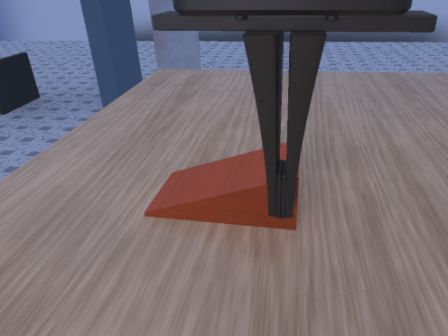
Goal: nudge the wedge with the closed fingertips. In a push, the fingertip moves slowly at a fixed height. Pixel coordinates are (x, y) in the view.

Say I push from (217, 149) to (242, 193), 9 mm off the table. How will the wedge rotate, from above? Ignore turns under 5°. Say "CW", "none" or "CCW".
CCW
